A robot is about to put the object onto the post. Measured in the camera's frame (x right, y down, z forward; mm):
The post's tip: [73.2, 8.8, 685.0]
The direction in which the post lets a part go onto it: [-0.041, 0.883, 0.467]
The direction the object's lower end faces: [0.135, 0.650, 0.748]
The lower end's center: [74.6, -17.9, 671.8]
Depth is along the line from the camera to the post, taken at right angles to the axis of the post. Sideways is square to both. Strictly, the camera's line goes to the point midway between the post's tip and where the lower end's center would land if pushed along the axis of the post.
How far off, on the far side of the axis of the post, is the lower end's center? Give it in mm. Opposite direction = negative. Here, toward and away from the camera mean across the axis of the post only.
0.9

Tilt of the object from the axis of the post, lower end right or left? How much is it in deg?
Right, 7°

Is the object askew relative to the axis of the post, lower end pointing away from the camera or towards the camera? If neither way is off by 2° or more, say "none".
Away

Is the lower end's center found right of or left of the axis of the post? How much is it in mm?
Right, 0.1 mm
